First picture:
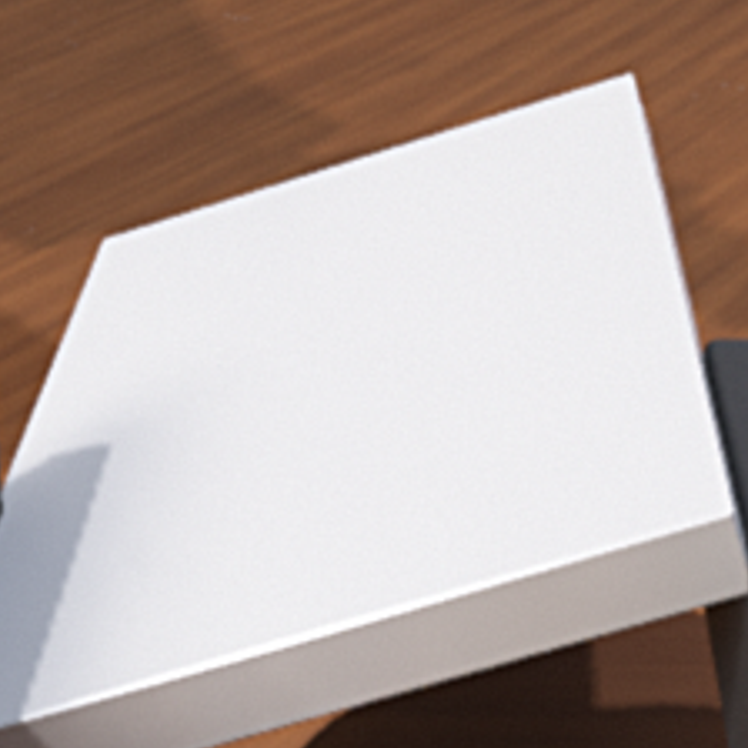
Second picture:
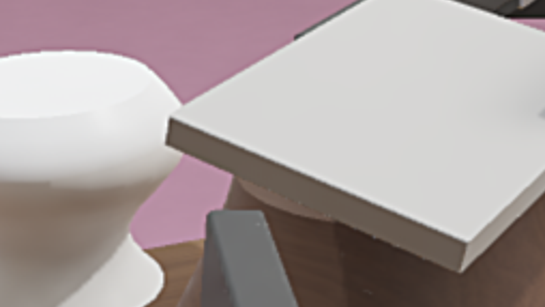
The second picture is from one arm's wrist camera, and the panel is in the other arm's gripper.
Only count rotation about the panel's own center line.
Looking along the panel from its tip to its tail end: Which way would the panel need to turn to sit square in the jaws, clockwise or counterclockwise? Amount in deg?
19° counterclockwise
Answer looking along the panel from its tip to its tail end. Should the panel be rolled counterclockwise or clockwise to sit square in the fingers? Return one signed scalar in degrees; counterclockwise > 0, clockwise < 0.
19
